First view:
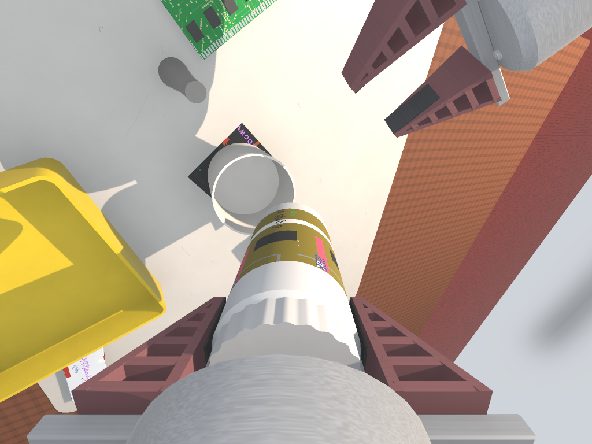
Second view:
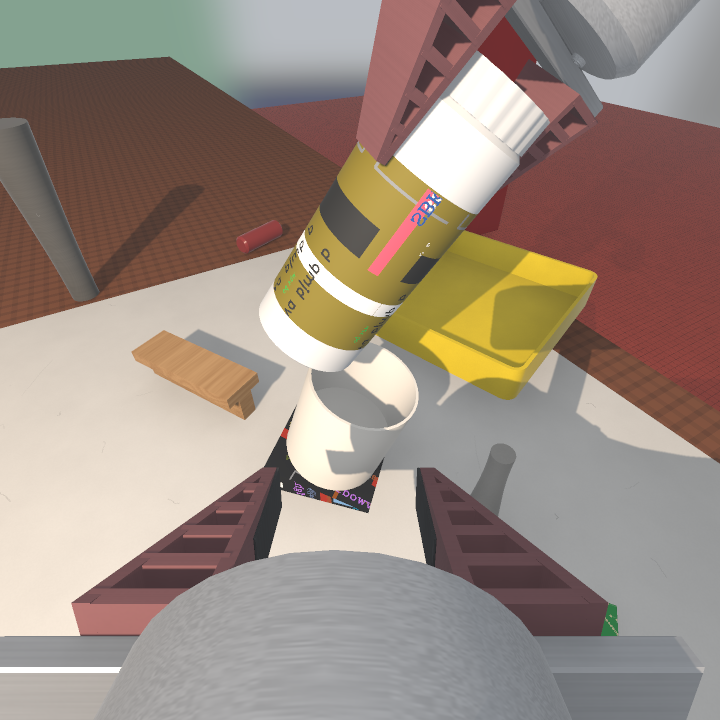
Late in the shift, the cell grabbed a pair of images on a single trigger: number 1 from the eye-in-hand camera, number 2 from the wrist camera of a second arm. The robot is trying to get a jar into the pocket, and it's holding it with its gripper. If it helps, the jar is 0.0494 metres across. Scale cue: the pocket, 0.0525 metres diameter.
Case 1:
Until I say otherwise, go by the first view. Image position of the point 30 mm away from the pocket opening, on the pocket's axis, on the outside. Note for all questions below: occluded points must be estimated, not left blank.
[265, 211]

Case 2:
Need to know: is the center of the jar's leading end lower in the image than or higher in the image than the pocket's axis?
lower

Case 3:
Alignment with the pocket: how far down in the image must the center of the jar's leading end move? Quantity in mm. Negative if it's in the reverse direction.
-27

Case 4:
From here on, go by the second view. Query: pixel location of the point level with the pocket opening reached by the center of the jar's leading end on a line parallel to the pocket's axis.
[301, 349]

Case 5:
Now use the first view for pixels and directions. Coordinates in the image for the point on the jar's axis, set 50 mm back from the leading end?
[289, 272]

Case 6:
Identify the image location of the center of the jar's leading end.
[291, 237]

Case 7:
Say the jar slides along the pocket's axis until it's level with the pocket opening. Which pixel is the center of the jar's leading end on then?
[286, 230]

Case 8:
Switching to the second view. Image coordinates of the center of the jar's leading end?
[306, 333]

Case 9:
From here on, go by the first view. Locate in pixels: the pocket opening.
[255, 196]

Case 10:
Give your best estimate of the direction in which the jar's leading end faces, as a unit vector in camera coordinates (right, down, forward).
[0.00, -0.32, 0.95]

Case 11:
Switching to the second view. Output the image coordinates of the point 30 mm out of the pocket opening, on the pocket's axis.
[385, 338]

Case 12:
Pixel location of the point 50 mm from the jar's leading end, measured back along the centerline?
[367, 249]

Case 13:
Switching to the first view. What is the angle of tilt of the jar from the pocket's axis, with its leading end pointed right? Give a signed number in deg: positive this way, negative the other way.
18

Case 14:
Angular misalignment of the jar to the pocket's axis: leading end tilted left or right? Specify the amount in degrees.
right, 18°

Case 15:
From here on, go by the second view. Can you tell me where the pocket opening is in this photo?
[365, 381]

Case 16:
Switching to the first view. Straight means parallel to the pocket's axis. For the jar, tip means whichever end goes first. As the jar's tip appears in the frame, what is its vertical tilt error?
Tip tilted down

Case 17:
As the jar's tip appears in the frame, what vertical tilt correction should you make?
Tip tilted up

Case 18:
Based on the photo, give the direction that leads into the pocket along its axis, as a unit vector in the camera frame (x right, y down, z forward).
[-0.31, -0.35, 0.88]

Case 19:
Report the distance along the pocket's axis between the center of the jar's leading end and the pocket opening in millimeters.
11 mm

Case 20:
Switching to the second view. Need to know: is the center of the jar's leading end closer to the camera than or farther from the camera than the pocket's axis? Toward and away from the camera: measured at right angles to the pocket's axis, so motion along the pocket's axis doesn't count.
farther

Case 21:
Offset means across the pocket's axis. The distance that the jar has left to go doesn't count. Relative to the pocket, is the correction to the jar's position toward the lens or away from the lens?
Toward the lens

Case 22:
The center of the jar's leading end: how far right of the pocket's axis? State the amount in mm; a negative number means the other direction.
-34
